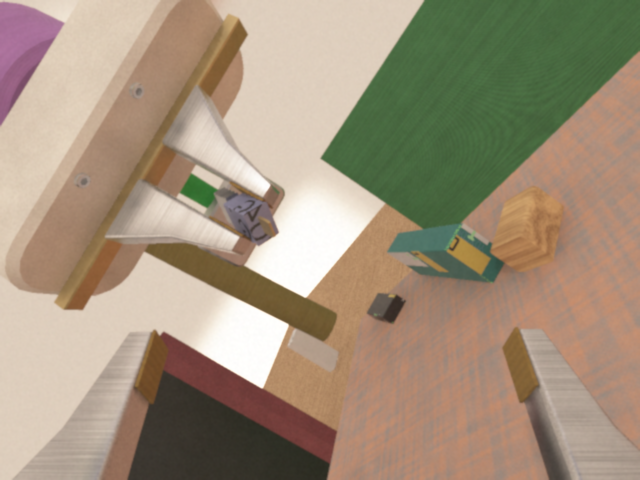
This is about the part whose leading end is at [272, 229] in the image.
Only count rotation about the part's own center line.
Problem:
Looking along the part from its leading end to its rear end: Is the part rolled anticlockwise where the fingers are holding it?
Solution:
no

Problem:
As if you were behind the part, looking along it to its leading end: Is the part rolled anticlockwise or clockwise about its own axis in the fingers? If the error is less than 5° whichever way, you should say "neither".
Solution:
anticlockwise

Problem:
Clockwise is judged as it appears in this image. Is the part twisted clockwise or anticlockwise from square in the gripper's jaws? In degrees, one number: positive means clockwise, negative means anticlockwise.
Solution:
+31

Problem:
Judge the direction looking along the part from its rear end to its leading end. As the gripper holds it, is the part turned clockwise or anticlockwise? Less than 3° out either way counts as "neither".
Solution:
anticlockwise
